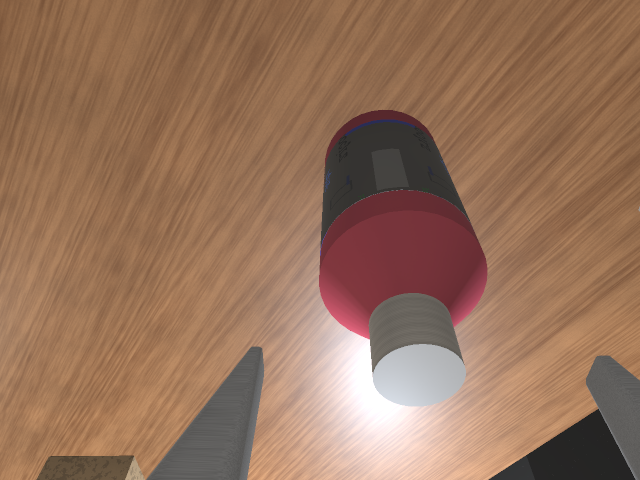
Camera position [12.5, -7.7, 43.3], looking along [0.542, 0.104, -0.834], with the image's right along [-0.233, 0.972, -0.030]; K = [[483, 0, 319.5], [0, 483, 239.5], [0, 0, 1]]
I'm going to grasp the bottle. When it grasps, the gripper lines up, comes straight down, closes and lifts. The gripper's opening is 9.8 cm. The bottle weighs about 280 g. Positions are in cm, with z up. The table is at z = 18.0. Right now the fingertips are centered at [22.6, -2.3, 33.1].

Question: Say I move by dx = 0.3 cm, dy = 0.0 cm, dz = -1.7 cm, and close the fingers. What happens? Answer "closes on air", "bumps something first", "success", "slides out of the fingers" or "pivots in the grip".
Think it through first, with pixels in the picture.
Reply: Open fingertips: [268, 327] and [562, 335]
Their height above the table: 13.4 cm
Way in: clear.
The fingers overlap it by 1.9 cm from their tips.
Width at the pads: 2.7 cm
Once gripped, the pads press on it head-on.
Weight: about 280 g
Center of mass: [391, 222], 0.1 cm horizontally from the middle of where it's gripped
The pads can hold that.
Answer: success

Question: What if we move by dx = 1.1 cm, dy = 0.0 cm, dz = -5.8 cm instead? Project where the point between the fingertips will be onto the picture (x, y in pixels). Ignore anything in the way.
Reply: [394, 273]

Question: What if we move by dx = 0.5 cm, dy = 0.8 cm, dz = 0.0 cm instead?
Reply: [443, 380]

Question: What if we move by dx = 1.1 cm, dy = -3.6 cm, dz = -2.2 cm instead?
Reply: [304, 316]

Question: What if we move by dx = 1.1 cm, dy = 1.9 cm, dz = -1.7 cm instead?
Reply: [459, 359]

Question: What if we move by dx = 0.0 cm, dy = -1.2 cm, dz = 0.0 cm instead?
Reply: [386, 356]

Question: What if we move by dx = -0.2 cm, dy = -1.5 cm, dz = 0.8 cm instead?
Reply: [381, 371]
